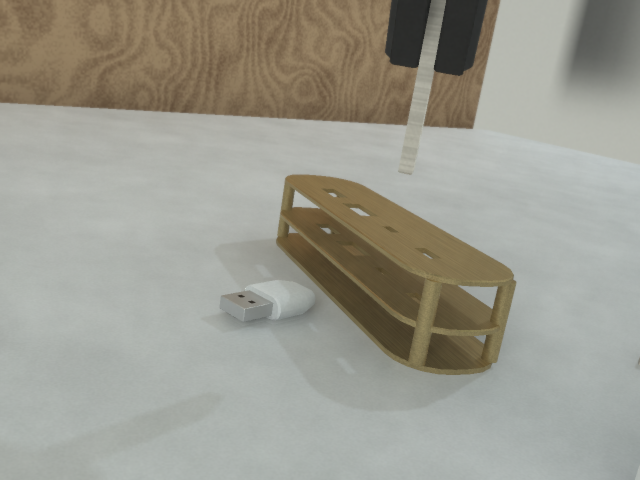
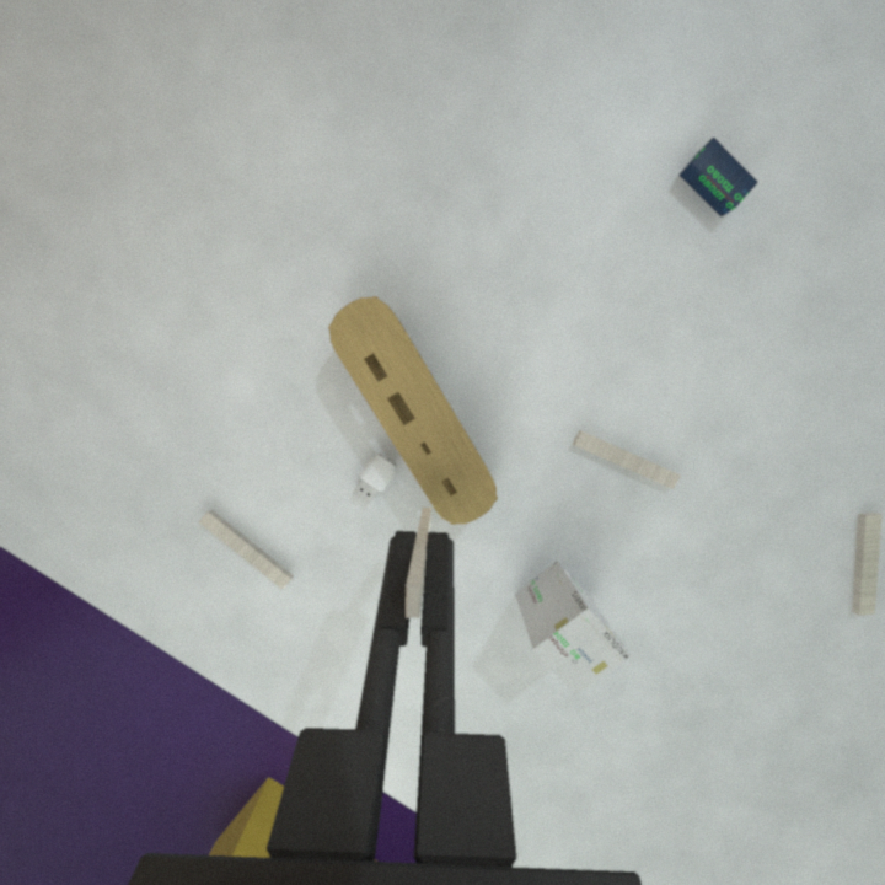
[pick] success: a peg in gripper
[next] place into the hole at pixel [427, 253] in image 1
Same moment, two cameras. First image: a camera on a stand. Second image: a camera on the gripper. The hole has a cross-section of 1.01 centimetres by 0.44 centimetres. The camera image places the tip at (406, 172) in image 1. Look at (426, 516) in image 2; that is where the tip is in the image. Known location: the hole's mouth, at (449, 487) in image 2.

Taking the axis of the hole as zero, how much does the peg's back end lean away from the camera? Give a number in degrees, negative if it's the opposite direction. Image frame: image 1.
1

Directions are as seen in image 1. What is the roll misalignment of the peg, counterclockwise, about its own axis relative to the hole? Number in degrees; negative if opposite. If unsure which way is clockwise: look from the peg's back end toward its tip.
-33

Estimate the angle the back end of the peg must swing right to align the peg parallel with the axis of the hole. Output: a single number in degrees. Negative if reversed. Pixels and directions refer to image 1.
0

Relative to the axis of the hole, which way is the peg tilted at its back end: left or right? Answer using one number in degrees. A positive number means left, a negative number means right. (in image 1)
0

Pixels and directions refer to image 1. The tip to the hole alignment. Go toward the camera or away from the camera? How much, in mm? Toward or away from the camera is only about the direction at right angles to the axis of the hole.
8 mm away

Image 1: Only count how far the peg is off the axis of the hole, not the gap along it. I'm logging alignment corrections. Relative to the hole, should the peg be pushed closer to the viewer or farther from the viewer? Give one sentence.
It should be pushed farther from the viewer.
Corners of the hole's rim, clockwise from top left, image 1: (413, 247), (425, 248), (442, 258), (430, 258)
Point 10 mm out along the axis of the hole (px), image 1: (434, 222)
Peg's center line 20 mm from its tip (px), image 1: (419, 103)
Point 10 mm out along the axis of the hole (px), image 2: (449, 492)
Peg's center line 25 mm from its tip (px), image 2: (423, 538)
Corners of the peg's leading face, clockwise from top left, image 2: (423, 507), (430, 508), (429, 525), (423, 525)
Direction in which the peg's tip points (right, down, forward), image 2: [0.01, -0.13, 0.99]
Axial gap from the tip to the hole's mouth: 25 mm
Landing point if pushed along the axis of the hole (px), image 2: (429, 500)
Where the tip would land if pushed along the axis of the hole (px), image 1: (390, 252)

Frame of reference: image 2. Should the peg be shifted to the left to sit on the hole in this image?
No
